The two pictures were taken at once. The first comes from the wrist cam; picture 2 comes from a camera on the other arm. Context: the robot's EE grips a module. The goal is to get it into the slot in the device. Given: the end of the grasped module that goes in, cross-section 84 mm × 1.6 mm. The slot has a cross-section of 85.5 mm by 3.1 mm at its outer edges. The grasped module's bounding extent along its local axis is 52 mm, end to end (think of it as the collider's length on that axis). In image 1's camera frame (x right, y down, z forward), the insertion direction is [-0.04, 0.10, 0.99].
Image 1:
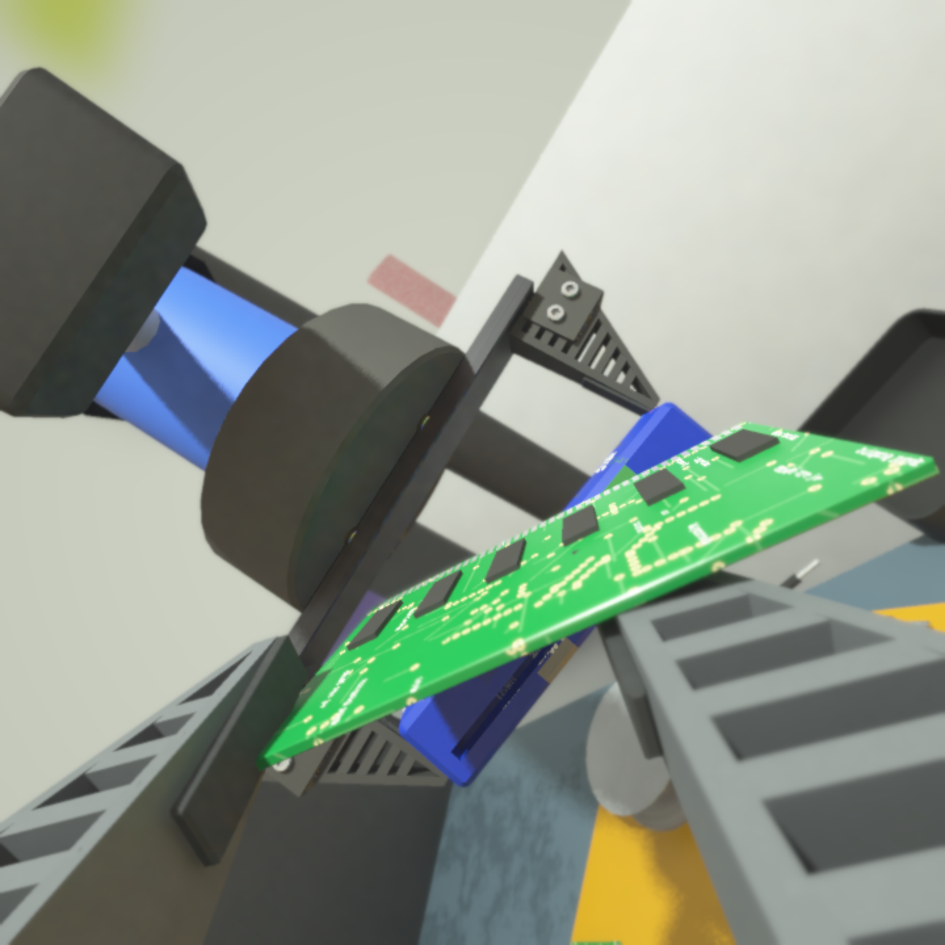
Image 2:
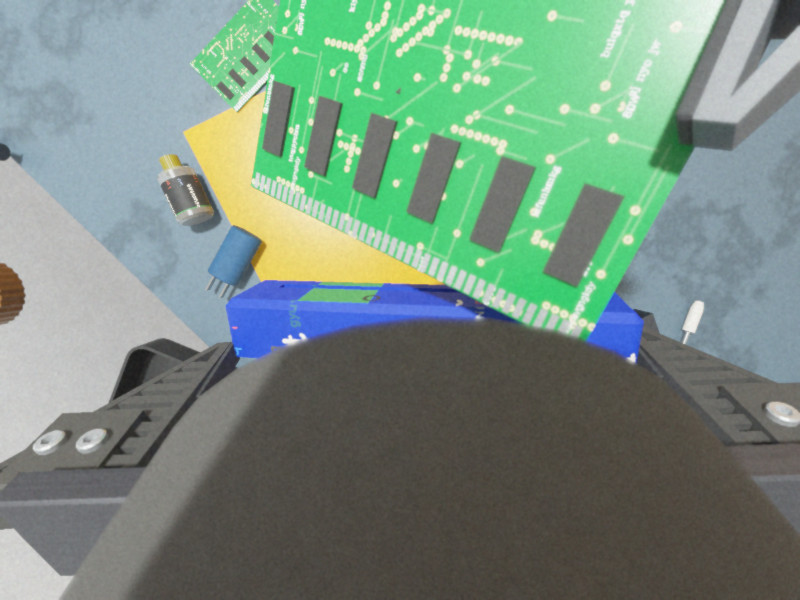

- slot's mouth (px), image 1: (577, 605)
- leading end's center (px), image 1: (545, 525)
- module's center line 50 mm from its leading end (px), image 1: (526, 639)
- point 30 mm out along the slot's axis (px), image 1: (619, 630)
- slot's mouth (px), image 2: (431, 290)
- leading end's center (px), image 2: (384, 252)
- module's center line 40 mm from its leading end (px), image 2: (449, 39)
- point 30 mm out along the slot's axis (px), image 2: (430, 170)
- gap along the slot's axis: 0.014 m
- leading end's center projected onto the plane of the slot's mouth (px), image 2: (387, 315)
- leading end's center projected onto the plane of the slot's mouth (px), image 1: (534, 525)
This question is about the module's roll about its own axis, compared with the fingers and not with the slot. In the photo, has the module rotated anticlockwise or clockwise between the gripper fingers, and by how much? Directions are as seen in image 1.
It has rotated 12° anticlockwise between the fingers.
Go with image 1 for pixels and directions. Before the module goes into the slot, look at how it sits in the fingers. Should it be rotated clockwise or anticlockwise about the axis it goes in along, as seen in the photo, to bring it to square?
It should be rotated clockwise.
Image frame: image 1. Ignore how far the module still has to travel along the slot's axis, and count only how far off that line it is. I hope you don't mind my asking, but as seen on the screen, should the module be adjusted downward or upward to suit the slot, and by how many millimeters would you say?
Downward, 18 mm
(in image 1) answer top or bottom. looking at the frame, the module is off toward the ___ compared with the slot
top
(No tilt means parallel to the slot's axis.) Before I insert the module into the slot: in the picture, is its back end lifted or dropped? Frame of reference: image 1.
Dropped
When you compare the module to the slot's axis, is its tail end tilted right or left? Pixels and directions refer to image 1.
left
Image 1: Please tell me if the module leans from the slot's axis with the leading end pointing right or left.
right
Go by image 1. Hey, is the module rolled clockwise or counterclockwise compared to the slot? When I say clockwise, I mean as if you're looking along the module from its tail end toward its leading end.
clockwise
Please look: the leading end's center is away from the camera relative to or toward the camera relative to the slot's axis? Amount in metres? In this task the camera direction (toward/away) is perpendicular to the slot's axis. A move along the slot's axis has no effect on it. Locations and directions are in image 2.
toward, 0.017 m
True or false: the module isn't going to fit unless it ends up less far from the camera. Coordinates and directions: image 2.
False
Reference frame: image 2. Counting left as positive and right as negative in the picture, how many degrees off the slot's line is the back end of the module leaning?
-19°
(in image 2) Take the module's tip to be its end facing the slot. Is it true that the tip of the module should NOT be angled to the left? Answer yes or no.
yes
